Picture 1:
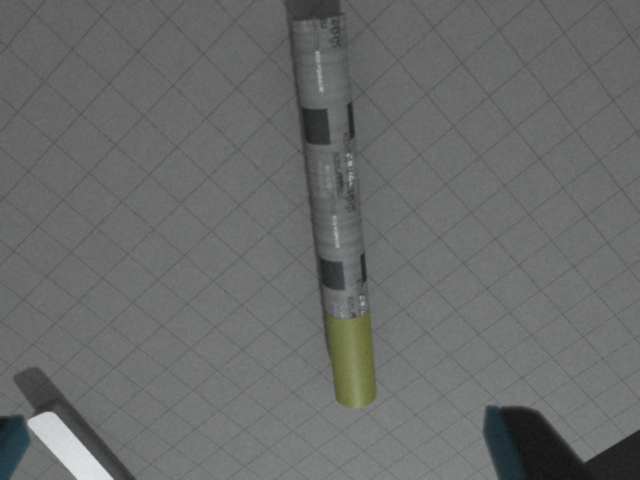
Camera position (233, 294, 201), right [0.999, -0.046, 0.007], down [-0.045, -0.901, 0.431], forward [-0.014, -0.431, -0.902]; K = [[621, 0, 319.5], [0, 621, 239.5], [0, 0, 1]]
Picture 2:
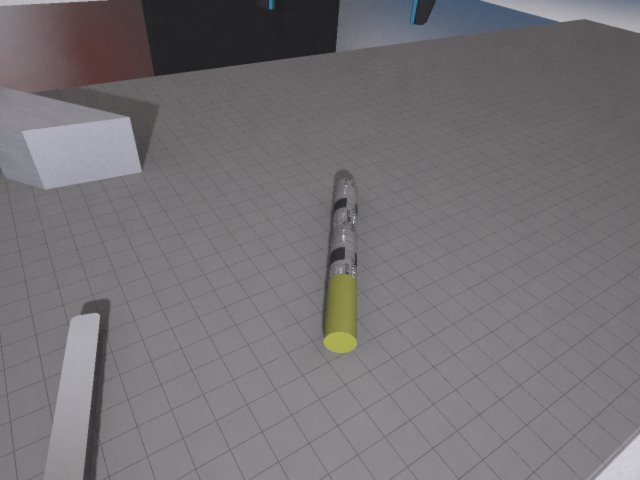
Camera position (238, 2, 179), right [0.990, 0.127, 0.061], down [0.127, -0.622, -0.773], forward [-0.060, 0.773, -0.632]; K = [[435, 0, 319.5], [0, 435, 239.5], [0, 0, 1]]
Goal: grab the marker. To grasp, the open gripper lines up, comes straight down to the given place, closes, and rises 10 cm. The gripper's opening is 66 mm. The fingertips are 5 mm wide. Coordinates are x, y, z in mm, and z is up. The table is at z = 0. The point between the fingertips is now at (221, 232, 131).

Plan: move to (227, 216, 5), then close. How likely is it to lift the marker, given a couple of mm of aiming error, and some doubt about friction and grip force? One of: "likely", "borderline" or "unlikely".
likely
